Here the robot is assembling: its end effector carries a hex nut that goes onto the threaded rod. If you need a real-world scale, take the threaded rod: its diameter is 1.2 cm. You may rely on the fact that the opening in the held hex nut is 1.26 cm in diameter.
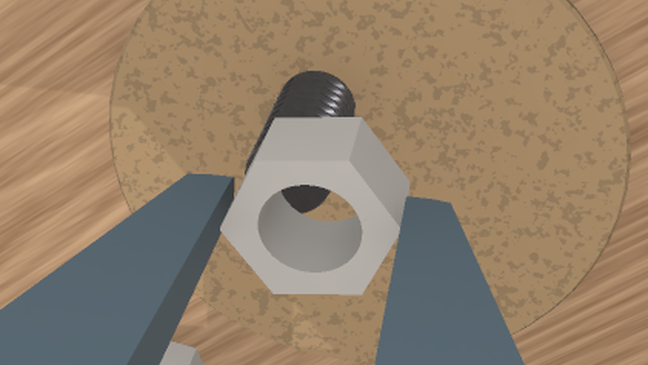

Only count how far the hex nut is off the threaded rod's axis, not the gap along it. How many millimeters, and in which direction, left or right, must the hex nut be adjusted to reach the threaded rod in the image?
4.8 mm, left

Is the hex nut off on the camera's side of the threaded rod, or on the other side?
the camera's side

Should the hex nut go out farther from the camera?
Yes

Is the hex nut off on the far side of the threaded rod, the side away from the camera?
No
